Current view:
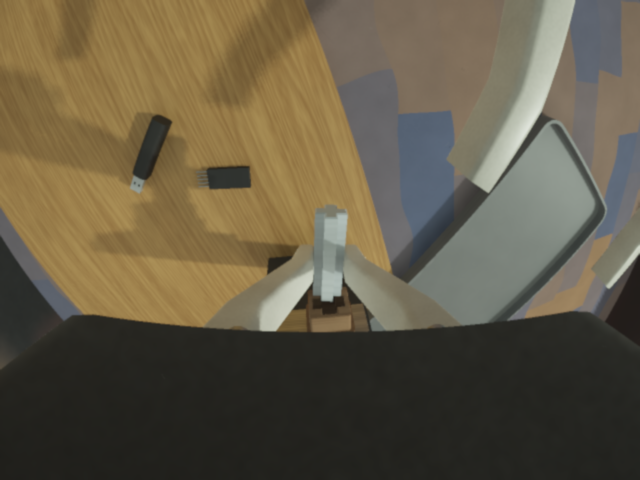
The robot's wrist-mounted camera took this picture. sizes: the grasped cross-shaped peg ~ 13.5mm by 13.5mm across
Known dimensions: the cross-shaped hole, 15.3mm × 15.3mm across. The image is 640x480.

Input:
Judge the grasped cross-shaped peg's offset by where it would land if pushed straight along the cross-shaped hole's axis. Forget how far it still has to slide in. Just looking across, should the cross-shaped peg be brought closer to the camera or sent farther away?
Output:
closer

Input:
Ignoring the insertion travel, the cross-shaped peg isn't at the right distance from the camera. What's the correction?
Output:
Bring it closer to the camera.

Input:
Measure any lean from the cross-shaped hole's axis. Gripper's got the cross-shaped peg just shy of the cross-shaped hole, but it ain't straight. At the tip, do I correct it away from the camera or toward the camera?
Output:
Away

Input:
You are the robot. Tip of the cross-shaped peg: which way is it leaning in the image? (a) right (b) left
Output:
b
